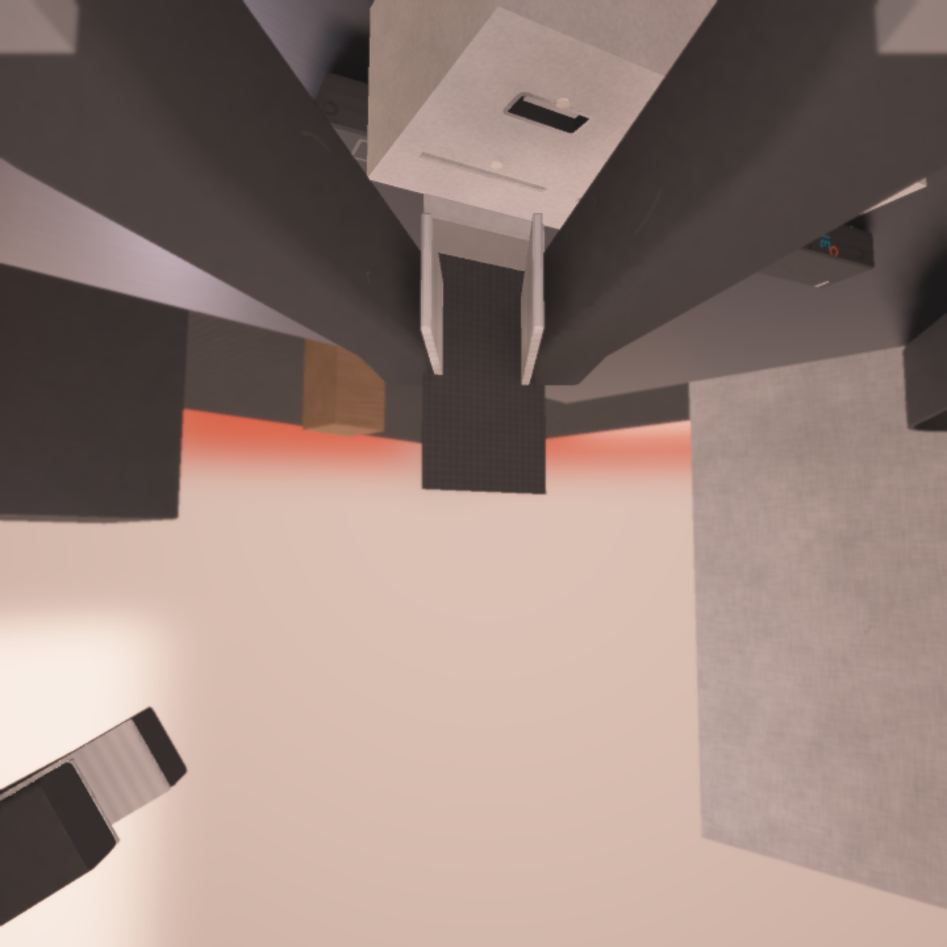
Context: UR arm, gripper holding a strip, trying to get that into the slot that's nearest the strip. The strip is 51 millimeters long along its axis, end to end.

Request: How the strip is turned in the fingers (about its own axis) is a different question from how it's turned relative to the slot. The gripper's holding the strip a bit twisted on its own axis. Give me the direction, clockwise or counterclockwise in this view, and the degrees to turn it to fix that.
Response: Counterclockwise, 29°
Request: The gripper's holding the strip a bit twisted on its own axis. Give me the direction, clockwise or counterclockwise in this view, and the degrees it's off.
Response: Clockwise, 29°
